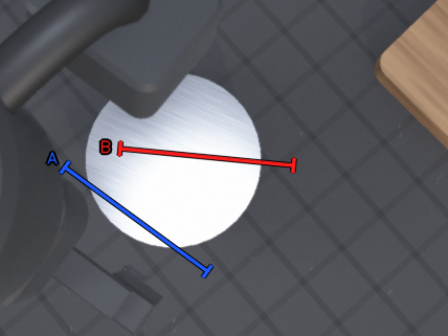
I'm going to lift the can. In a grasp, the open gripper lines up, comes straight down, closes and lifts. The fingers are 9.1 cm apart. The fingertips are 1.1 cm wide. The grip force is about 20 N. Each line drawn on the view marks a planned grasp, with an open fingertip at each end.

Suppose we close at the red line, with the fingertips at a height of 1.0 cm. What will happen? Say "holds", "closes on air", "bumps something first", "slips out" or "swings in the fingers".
bumps something first
